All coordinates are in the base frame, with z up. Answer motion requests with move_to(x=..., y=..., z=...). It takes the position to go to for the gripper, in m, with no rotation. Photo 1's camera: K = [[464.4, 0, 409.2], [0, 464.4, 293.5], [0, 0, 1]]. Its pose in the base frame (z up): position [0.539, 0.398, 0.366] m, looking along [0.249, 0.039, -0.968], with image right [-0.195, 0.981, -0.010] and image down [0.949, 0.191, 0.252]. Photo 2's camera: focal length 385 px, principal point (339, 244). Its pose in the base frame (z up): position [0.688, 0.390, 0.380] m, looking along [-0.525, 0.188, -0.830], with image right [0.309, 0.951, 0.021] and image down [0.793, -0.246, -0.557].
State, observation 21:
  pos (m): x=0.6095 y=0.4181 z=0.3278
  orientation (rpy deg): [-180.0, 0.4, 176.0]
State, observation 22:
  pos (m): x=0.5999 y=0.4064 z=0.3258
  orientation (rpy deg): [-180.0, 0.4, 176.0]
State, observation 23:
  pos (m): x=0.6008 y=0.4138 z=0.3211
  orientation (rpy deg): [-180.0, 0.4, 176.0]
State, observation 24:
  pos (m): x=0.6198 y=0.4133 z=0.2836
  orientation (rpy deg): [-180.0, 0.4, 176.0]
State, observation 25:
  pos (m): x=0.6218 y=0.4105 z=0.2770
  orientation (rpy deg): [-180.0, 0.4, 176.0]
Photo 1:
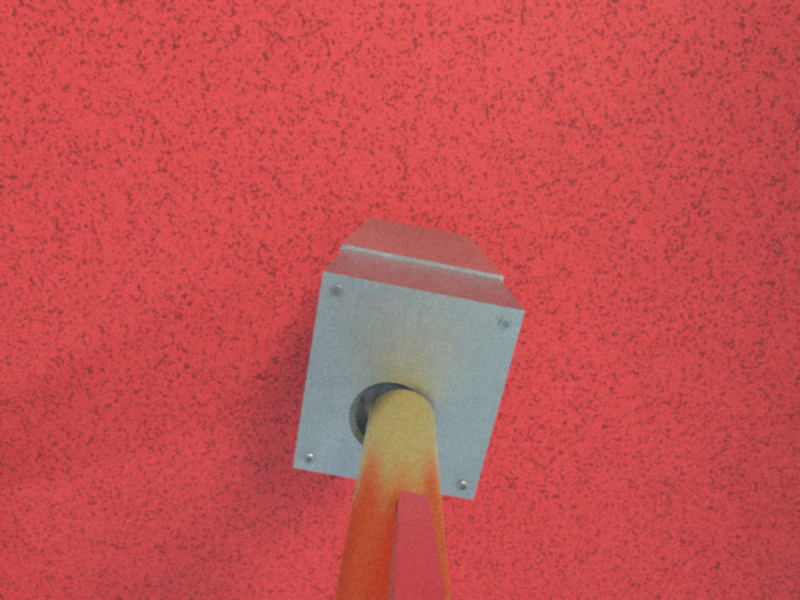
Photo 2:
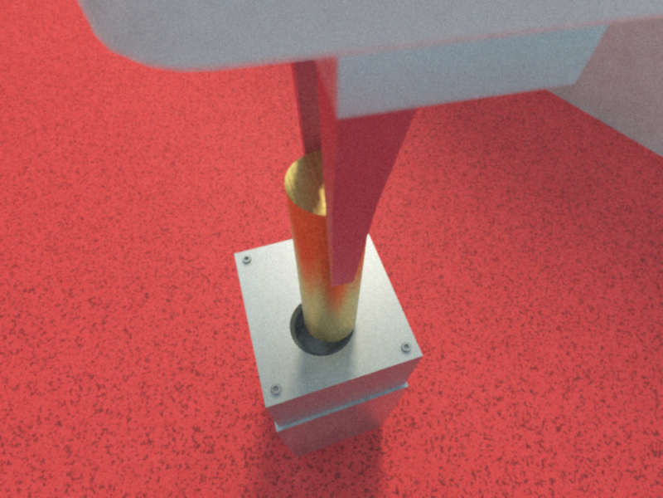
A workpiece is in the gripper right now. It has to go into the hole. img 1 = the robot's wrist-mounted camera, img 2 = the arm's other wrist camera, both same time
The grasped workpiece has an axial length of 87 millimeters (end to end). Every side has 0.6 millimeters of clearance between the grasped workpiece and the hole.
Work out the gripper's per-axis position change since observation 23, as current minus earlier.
x=0.0210 y=-0.0033 z=-0.0441
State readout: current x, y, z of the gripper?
x=0.6218 y=0.4105 z=0.2770
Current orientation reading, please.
[-180.0, 0.4, 176.0]
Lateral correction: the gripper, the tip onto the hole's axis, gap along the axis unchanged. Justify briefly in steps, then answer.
Now at x=0.6218 y=0.4105 z=0.2770
Move by x=0.0017 y=-0.0044 z=0.0000
x: 0.6218 + 0.0017 = 0.6235
y: 0.4105 - 0.0044 = 0.4061
z: 0.2770 + 0.0000 = 0.2770
=> move_to(x=0.6235, y=0.4061, z=0.2770)
